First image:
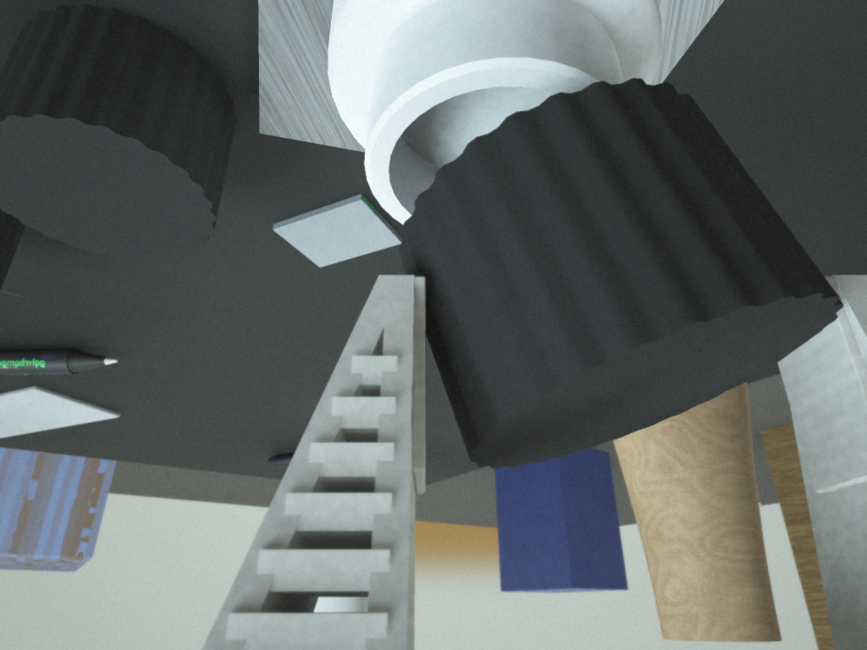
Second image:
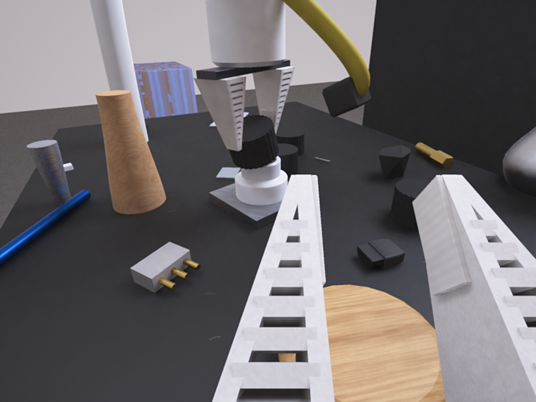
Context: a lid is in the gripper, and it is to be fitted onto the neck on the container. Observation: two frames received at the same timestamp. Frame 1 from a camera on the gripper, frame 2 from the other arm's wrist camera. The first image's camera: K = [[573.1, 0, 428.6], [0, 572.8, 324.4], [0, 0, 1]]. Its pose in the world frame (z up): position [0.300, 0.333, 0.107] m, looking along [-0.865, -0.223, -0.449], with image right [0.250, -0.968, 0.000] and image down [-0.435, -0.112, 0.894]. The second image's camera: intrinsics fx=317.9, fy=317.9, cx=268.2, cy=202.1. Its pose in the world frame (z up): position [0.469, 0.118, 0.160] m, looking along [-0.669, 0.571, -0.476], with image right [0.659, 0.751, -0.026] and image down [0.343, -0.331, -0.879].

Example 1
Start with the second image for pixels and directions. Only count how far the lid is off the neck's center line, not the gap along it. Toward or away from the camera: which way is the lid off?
Toward the camera
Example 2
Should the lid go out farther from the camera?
Yes
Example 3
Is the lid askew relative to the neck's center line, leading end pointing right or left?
Right
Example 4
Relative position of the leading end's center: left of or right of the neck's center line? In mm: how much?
Left, 4 mm
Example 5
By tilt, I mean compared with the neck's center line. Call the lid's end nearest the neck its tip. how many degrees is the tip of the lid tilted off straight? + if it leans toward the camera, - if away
-14.4°
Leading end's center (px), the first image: (549, 213)
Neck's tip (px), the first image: (496, 175)
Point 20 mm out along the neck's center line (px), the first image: (504, 289)
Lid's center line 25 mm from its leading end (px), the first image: (627, 364)
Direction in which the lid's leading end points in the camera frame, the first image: [-0.31, -0.85, 0.43]
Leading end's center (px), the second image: (255, 154)
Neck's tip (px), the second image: (260, 159)
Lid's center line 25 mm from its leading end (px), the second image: (249, 132)
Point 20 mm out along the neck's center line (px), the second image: (259, 139)
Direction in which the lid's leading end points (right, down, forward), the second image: [0.20, 0.71, 0.67]
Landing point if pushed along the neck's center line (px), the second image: (256, 161)
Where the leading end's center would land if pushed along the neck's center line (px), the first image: (545, 175)
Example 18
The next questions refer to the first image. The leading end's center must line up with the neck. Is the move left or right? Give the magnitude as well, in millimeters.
Left, 7 mm
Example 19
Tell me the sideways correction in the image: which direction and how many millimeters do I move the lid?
Left, 7 mm
